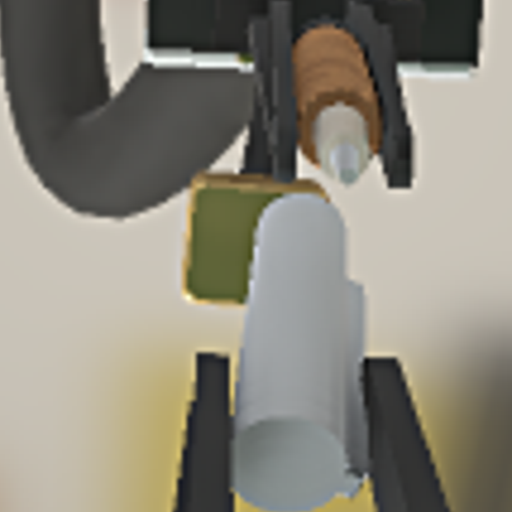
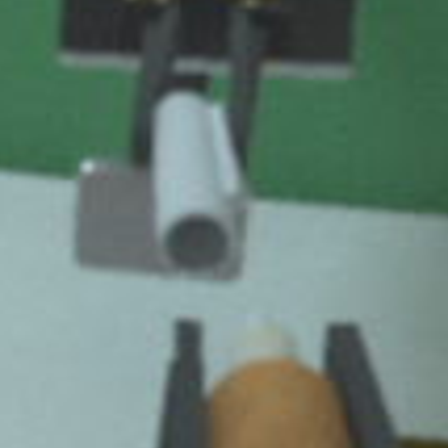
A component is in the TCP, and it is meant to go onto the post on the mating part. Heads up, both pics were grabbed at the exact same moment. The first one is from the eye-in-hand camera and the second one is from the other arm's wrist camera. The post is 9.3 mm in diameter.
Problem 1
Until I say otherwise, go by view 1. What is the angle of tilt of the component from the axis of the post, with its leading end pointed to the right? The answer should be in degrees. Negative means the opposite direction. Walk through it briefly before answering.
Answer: Leading end at (301, 233)
50 mm back along its center line: (286, 460)
If it were straight, that would be at (314, 422)
The difference has a component of 34.2 px to the left
At about 10.39 px/mm, that's 34.2 / 10.39 = 3.3 mm
Its rear end leans asin(3.3 / 50) = 4° that way, so its leading end points to the right
Final answer: 4
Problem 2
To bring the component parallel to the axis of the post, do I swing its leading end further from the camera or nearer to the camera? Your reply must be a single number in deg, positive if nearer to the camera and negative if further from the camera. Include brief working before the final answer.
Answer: If it were straight, the component would be seen about 21° from end-on
It's seen about 26° from end-on
Its rear end leans 26 - 21 = 5° further from the camera, so its leading end points nearer to the camera
Final answer: -5
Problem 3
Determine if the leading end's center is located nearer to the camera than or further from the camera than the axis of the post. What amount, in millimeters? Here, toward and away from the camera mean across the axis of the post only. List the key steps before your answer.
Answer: Leading end at (301, 233), post at (348, 176)
Gap along the axis ≈ 25.3 mm
Pushed straight on, it lands at (297, 172)
Its miss has a component of 11.2 px nearer to the camera
Scale that way ≈ 6.25 px/mm
Offset = 11.2 / 6.25 = 1.8 mm
Final answer: 1.8 mm nearer
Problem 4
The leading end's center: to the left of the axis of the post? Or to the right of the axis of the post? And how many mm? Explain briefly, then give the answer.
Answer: Leading end at (301, 233), post at (348, 176)
Gap along the axis ≈ 25.3 mm
Pushed straight on, it lands at (297, 172)
Its miss has a component of 50.2 px to the left
Scale that way ≈ 6.56 px/mm
Offset = 50.2 / 6.56 = 7.7 mm
Final answer: 7.7 mm left
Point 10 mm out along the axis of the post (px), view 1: (352, 199)
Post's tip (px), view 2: (258, 318)
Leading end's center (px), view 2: (197, 244)
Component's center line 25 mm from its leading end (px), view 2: (189, 176)
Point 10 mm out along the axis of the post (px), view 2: (253, 286)
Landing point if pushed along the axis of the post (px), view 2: (198, 318)
